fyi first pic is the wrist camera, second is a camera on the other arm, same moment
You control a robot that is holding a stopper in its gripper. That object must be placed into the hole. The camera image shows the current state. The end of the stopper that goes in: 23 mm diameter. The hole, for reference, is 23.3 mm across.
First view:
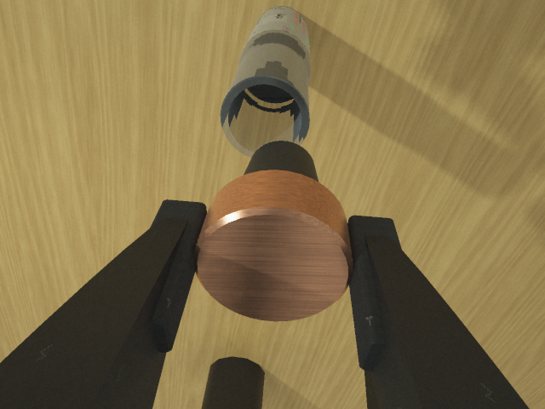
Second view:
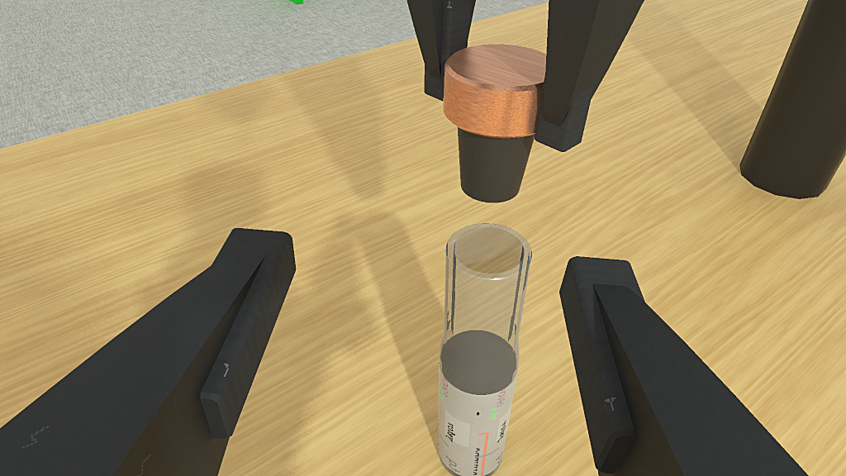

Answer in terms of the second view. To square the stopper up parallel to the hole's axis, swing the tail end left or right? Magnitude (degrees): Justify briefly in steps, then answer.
Tip at [490, 185]
30 mm back along its center line: [499, 98]
If it were straight, that would be at [497, 98]
The difference has a component of 2.2 px right
At about 3.52 px/mm, that's 2.2 / 3.52 = 0.6 mm
Its tail end leans asin(0.6 / 30) = 1° that way, so its tip points left
Final answer: left, 1°
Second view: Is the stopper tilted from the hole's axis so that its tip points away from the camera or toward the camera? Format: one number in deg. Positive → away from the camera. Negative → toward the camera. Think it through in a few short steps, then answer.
If it were straight, the stopper would be seen about 56° from end-on
It's seen about 57° from end-on
Its tail end leans 57 - 56 = 1° away from the camera, so its tip points toward the camera
Final answer: -1
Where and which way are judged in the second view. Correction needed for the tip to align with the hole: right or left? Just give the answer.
right
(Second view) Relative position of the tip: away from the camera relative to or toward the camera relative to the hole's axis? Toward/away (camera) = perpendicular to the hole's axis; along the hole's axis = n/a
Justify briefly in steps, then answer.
The second view: tip at [490, 185], hole at [488, 249]
The first view: tip at [281, 170], hole at [264, 121]
Let g be the gap along the axis, d the offset away from the second view's camera, and s the offset to the right in the second view
s ≈ -1.4 mm
In the second view it looks 20.3 mm out along the axis: 0.76 g + 0.66 d = 20.3
In the first view it looks 7.5 mm across the axis (right is positive): 0.7 d - 0.71 s = 7.5
Solving: g = 18.6 mm, d = 9.3 mm
Final answer: away
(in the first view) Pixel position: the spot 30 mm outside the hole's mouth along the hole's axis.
[255, 167]
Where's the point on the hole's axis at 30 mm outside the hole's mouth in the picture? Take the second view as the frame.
[495, 172]
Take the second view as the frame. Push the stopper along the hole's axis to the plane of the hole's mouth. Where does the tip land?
[486, 231]
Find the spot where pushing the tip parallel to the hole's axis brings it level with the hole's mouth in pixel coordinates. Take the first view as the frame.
[284, 141]
